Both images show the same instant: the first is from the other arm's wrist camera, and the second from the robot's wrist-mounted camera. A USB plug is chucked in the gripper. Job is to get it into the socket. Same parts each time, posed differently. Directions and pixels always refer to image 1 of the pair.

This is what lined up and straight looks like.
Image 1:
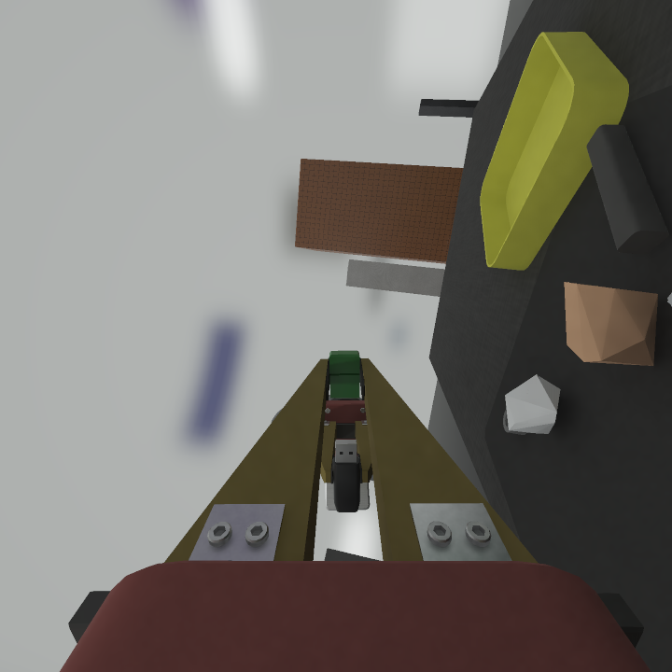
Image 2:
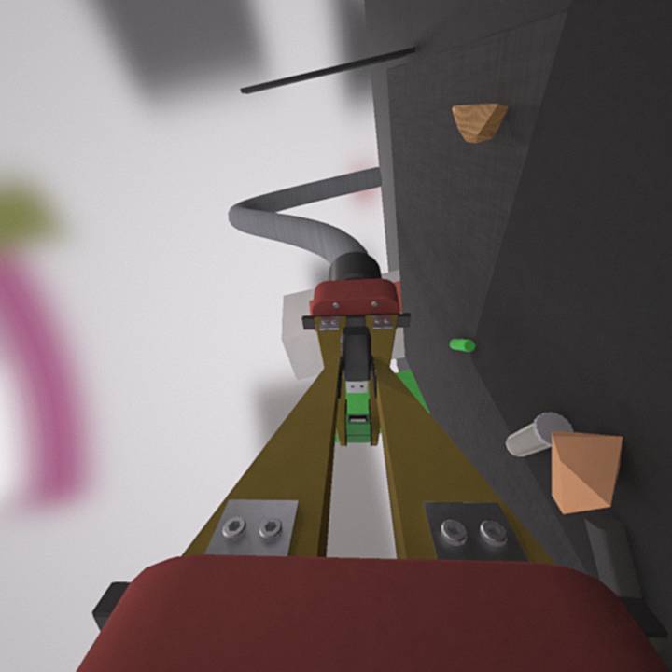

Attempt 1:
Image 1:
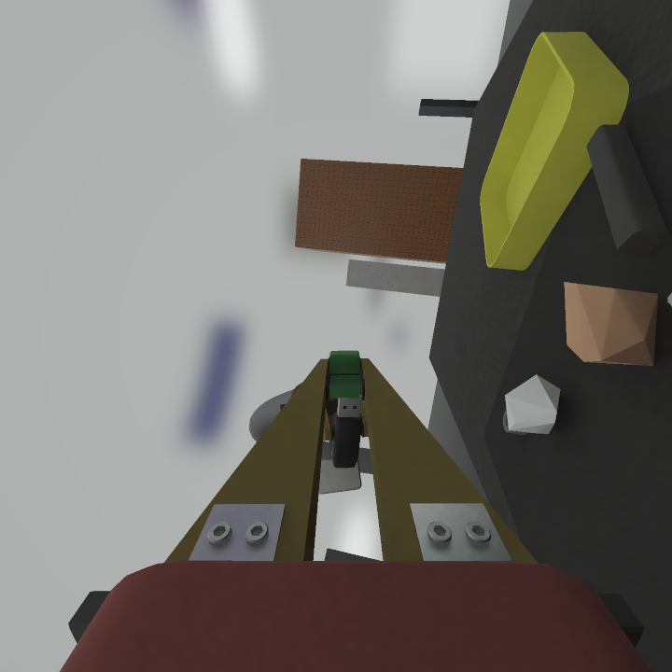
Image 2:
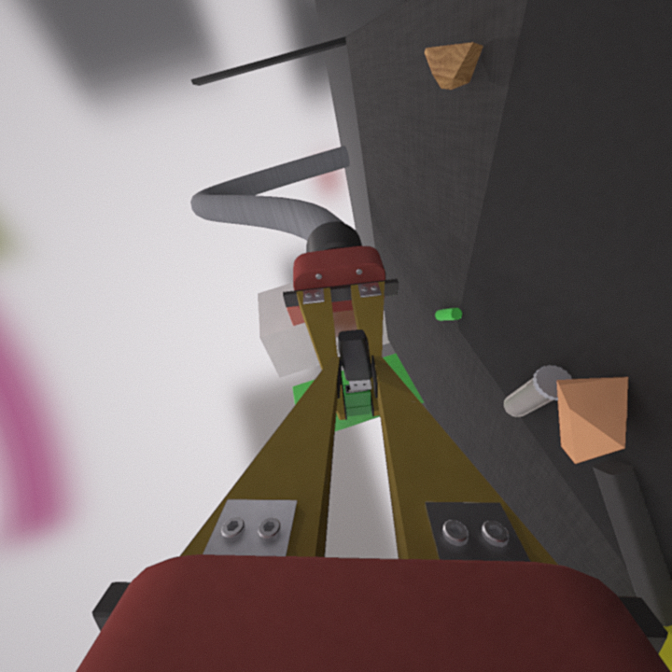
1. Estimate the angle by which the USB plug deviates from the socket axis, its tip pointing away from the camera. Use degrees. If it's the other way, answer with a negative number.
-5
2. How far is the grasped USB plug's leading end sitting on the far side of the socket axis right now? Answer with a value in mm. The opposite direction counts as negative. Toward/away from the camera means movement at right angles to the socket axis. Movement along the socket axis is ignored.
0.2
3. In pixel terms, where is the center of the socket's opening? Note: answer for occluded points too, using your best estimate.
(345,394)

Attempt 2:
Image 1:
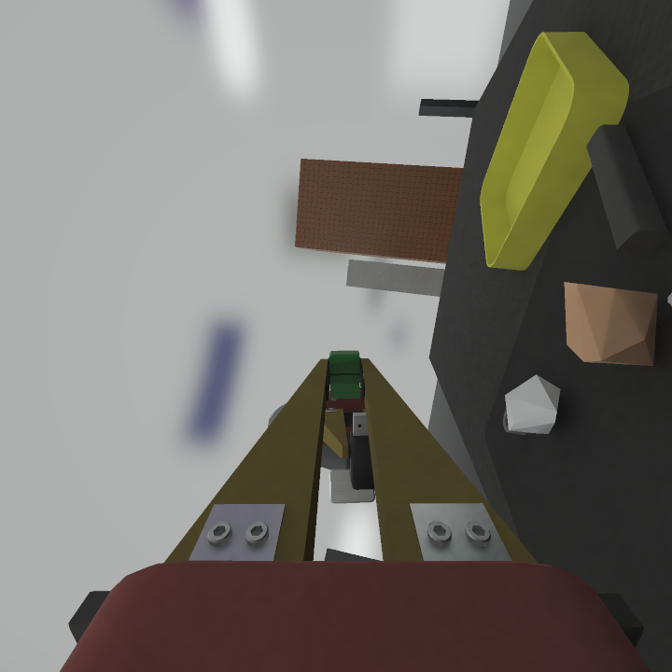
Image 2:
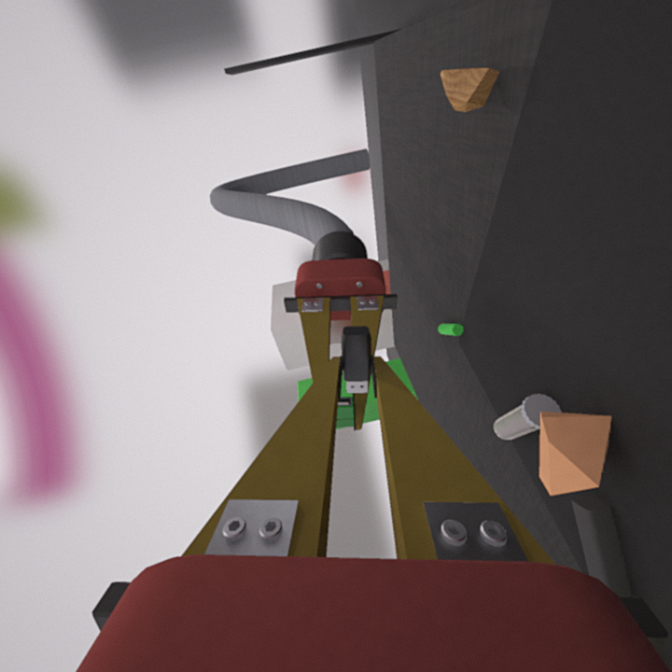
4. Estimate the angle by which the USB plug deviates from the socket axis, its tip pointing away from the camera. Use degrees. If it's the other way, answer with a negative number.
2
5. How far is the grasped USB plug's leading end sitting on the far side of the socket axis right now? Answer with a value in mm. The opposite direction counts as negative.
0.9
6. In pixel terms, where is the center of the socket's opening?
(345,394)

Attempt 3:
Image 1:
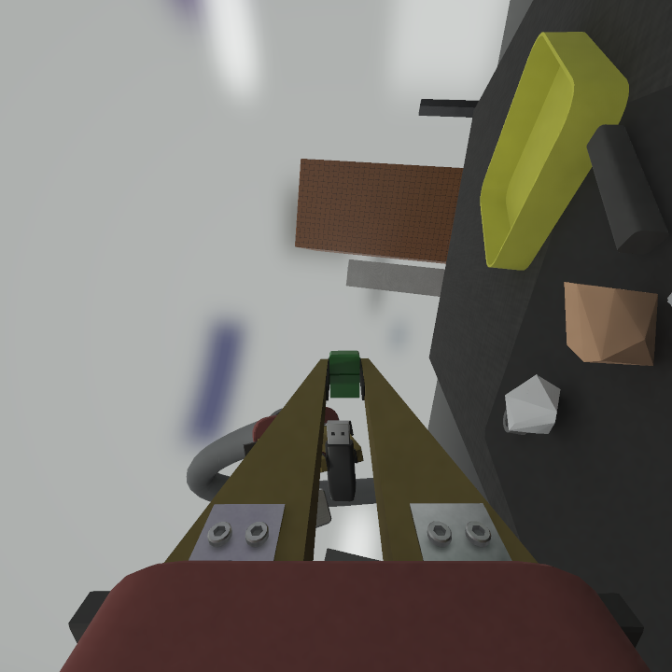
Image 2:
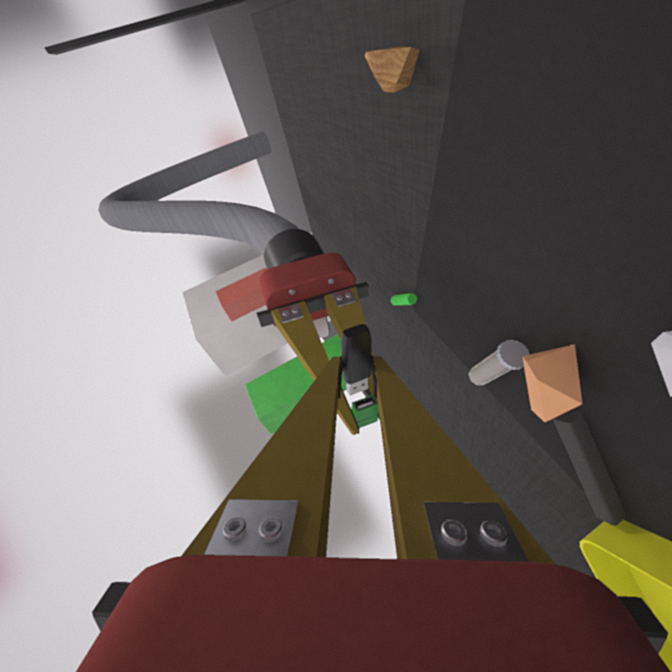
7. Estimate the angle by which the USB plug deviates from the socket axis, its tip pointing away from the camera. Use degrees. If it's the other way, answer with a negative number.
6
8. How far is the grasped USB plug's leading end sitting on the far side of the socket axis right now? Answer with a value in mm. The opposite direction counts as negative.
-1.3
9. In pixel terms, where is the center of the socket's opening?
(345,394)

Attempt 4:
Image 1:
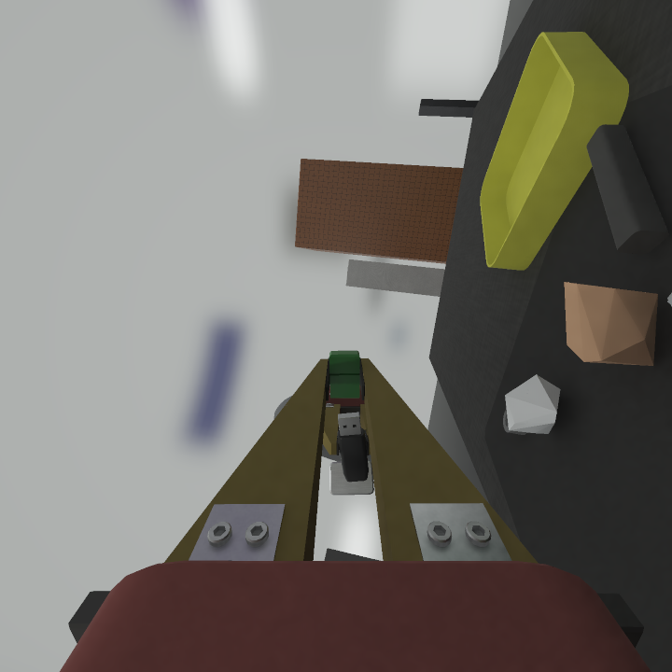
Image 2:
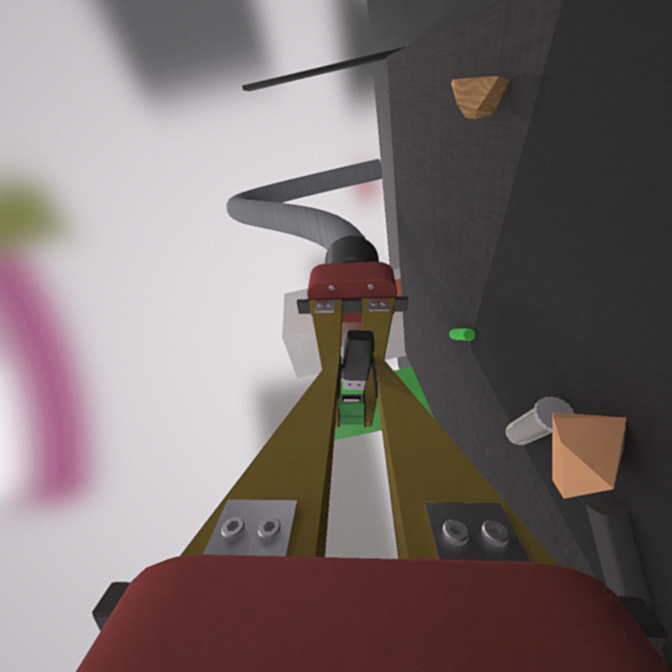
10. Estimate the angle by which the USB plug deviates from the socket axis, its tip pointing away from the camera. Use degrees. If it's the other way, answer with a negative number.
-7
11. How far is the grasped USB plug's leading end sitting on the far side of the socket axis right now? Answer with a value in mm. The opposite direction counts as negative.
1.7
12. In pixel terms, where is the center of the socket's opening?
(345,394)

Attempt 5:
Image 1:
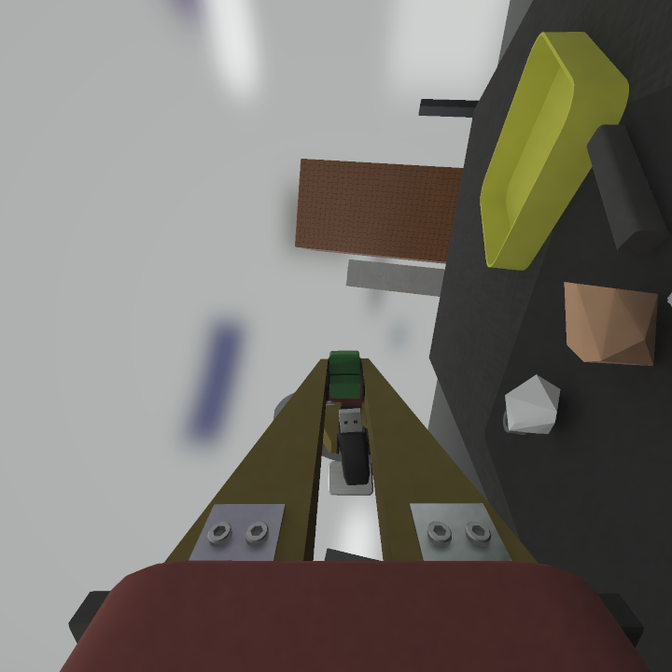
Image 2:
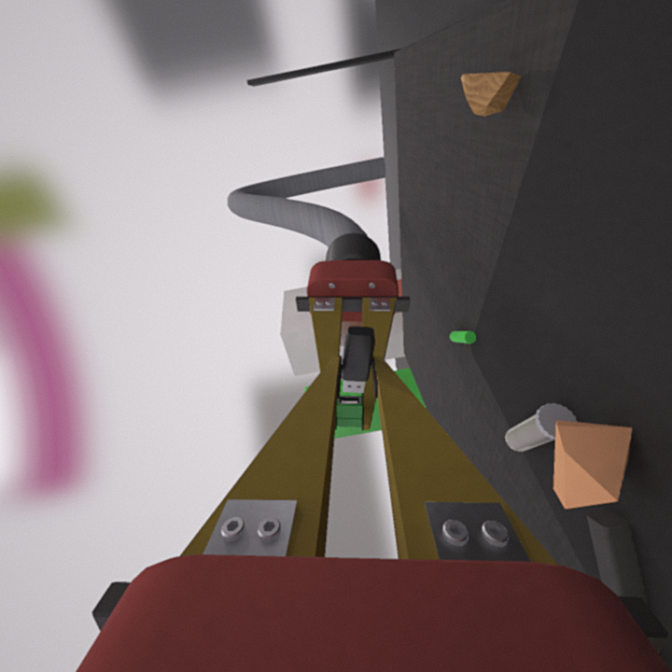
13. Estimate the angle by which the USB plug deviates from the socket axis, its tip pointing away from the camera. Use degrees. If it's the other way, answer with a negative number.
0
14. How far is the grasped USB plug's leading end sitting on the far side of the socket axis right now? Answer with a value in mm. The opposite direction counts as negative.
-0.7
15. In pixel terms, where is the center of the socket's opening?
(345,394)
